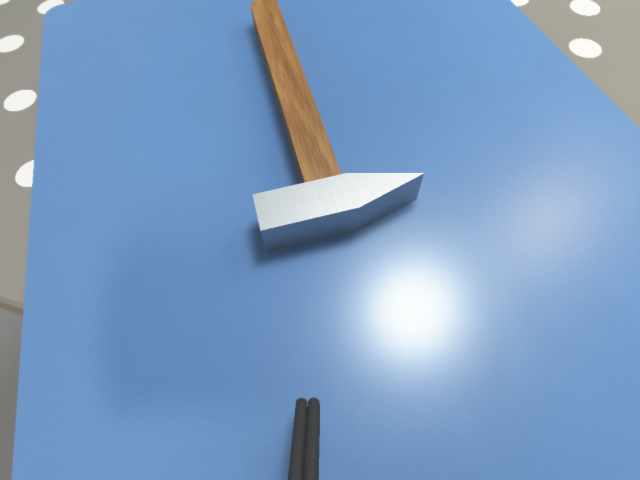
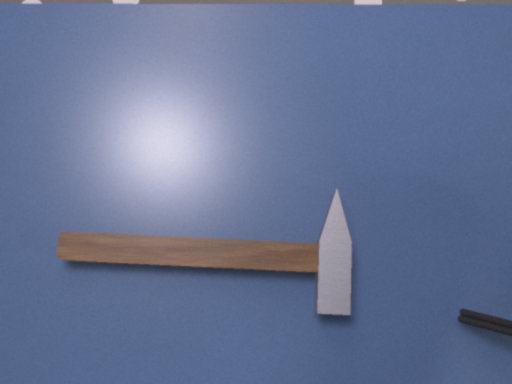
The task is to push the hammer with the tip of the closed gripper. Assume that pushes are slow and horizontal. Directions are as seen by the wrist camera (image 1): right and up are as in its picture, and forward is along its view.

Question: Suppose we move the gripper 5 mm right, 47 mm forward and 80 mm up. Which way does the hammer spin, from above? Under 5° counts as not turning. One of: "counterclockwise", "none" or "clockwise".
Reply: none

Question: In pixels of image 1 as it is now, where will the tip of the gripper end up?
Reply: (321, 202)

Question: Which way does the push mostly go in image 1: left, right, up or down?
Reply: up

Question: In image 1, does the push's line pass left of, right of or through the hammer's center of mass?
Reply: Through it
